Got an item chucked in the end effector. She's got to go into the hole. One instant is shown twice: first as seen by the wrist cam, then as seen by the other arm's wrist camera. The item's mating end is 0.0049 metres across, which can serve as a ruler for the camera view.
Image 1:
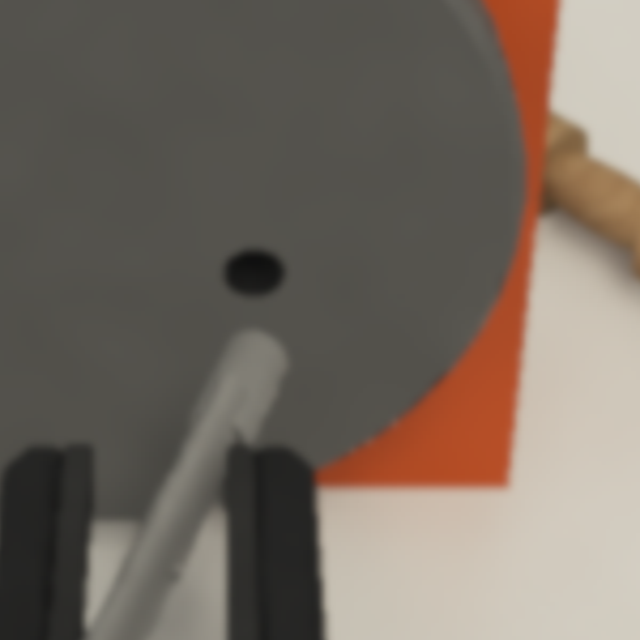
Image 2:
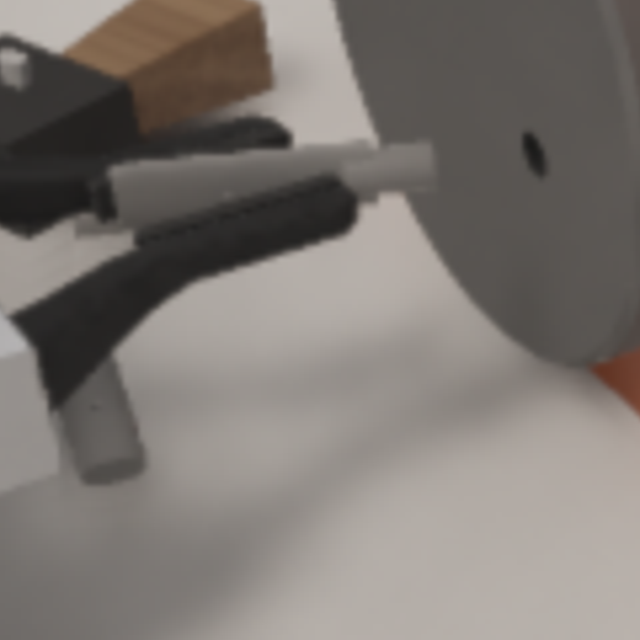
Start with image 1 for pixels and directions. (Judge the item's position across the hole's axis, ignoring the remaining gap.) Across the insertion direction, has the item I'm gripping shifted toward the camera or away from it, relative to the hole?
It has shifted toward the camera.
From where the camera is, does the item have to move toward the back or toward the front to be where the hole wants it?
back
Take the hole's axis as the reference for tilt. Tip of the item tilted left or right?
Right
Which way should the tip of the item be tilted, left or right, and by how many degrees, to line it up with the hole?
Left, 22 degrees
